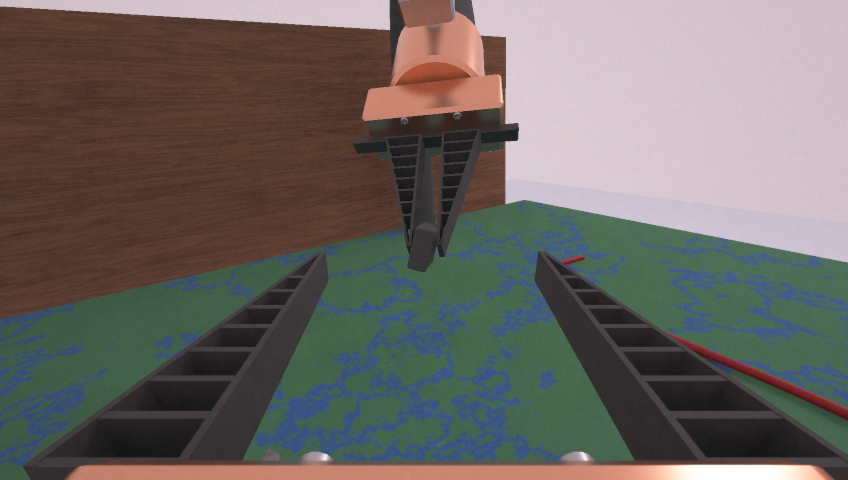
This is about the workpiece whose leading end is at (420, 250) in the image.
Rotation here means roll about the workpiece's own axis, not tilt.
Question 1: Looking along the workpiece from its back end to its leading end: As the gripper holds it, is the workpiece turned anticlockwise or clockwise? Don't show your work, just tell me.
Anticlockwise

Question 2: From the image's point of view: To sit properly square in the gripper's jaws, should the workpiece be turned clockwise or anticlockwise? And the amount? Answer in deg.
Anticlockwise, 16 degrees

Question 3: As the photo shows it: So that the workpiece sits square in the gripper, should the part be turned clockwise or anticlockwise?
Anticlockwise

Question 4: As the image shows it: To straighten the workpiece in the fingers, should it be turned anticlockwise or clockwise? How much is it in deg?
Anticlockwise, 16 degrees
